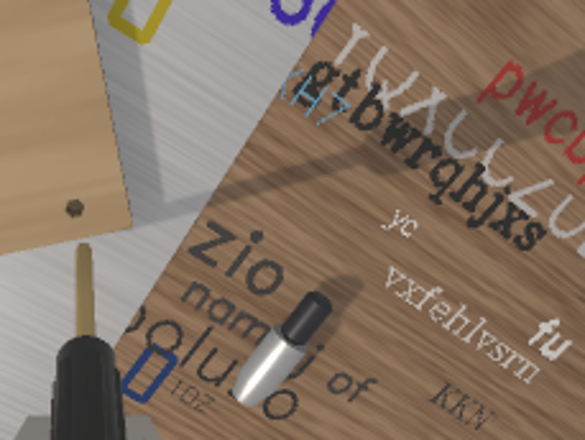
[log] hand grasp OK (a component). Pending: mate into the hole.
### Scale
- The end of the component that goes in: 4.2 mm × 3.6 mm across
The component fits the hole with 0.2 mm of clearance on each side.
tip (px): (83, 249)
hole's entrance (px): (75, 208)
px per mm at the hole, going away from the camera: 4.0
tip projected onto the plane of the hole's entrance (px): (83, 248)
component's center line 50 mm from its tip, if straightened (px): (83, 345)
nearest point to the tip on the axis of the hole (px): (75, 210)
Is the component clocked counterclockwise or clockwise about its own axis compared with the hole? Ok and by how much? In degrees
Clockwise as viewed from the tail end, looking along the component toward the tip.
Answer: Can't tell exactly from this view: somewhere between 18 degrees clockwise and 18 degrees counterclockwise. A closer look or another angle would help.
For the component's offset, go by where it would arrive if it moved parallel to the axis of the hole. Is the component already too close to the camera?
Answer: No
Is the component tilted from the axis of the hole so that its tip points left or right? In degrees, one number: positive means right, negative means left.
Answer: -1
